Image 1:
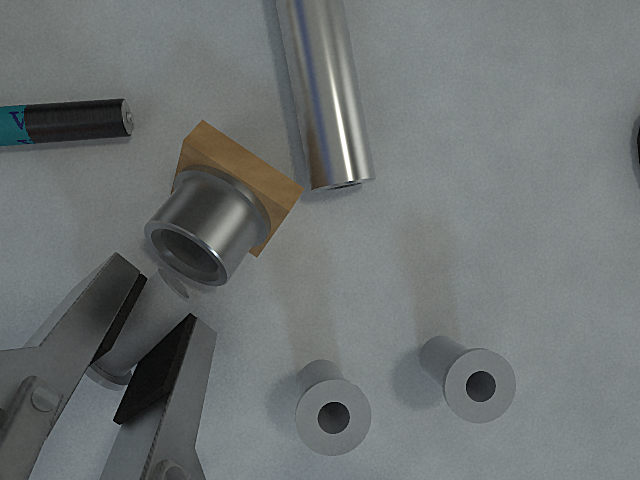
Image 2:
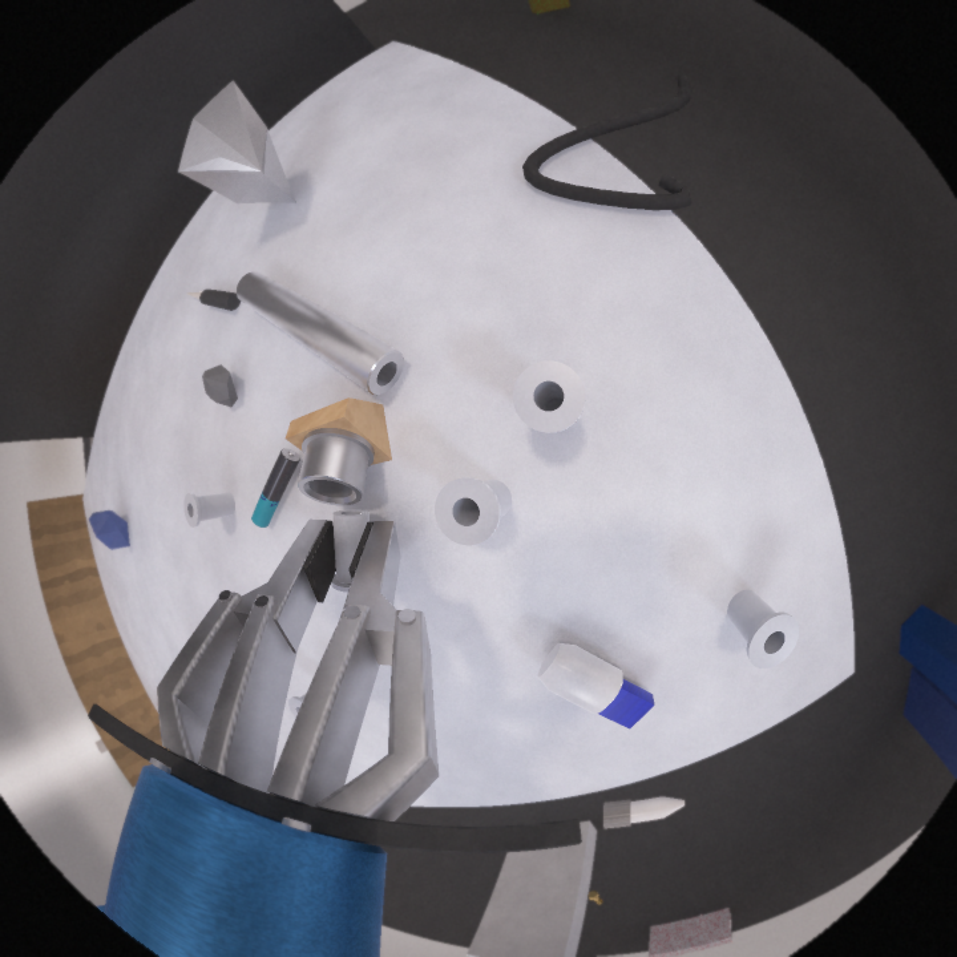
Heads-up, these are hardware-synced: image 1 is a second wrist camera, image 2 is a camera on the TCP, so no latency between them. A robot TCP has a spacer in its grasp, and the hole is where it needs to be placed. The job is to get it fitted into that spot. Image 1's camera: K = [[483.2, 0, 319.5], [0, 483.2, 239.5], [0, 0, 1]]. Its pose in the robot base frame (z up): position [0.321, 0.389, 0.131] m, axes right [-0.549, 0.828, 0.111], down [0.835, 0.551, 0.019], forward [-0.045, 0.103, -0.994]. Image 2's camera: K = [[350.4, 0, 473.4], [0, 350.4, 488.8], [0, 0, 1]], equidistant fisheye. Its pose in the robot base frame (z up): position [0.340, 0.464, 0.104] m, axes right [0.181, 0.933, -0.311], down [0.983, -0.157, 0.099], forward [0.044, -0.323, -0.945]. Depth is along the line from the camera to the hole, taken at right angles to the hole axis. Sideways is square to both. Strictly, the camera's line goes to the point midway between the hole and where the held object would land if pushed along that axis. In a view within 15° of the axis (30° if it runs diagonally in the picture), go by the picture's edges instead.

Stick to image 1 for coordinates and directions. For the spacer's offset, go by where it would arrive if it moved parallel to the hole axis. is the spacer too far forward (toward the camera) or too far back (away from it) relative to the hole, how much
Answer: too far back, 11 mm
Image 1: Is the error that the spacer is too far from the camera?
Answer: Yes
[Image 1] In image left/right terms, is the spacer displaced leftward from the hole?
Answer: No
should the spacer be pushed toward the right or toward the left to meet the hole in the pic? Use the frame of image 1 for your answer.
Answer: toward the left
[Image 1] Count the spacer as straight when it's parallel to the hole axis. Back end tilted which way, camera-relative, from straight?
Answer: Away from the camera.
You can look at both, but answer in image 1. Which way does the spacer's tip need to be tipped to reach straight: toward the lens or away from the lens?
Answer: Away from the lens, by 31°.
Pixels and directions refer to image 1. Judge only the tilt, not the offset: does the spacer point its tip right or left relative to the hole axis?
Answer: Right
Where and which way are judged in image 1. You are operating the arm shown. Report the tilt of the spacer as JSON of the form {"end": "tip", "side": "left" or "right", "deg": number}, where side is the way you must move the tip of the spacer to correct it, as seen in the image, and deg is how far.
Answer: {"end": "tip", "side": "left", "deg": 10}
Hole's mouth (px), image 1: (185, 256)
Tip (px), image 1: (178, 287)
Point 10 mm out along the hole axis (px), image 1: (162, 287)
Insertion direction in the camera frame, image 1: [0.42, -0.73, 0.54]
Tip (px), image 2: (351, 512)
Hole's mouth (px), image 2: (329, 492)
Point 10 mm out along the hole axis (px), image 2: (325, 518)
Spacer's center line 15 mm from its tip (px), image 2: (352, 551)
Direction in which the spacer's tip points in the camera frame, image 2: [0.03, -0.99, -0.12]
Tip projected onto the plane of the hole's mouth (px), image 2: (352, 503)
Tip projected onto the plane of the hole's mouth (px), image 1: (186, 275)
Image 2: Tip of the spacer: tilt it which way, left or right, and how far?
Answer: 11° to the right
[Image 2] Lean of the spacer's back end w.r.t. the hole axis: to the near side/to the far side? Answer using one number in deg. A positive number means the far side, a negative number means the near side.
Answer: 31
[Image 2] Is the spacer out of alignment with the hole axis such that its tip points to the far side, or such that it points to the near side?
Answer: Near side
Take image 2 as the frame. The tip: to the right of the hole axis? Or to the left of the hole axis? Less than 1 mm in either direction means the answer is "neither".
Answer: Right
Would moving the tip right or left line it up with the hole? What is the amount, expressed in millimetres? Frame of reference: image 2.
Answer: Left, 9 mm
